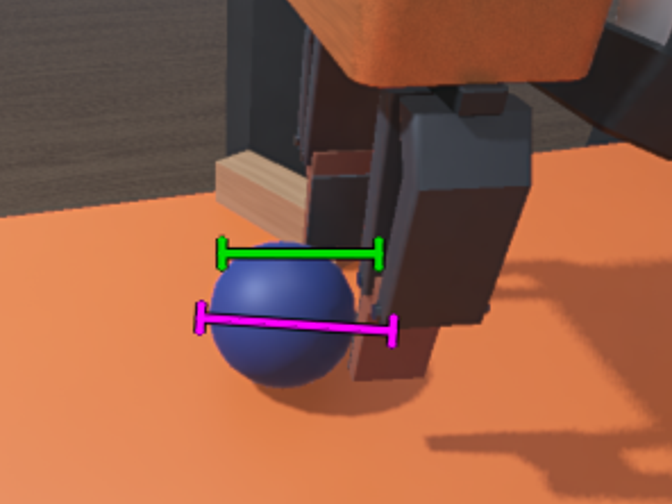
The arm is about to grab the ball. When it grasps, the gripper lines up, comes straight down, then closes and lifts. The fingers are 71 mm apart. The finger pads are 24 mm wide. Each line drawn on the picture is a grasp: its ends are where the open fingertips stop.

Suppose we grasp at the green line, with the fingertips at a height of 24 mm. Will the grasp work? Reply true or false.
false
